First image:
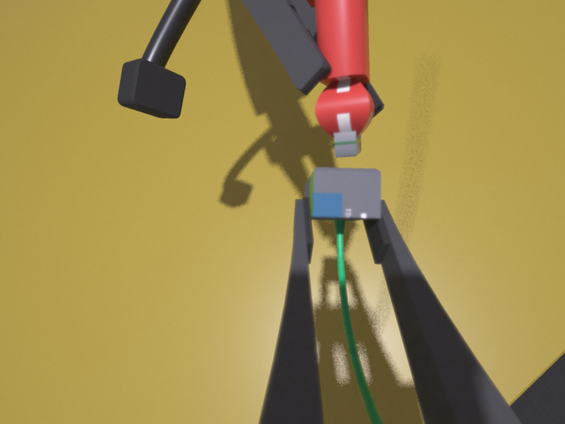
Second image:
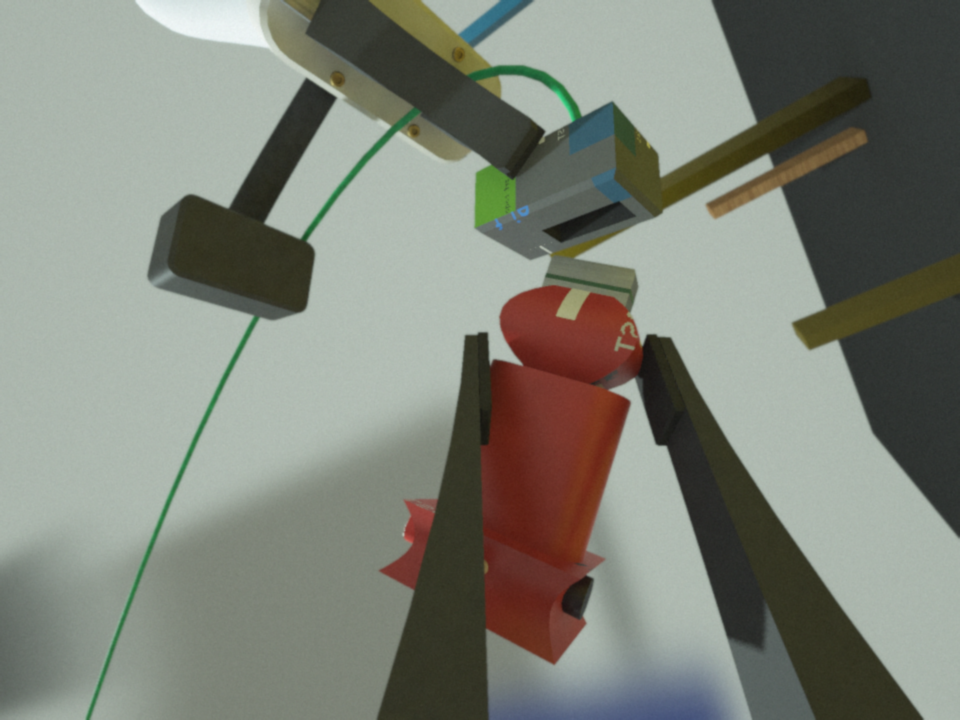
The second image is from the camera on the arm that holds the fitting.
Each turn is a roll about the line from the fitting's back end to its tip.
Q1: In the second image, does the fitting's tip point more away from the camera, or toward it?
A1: Away
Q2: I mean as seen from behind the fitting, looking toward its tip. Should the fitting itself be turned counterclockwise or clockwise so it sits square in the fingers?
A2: Clockwise
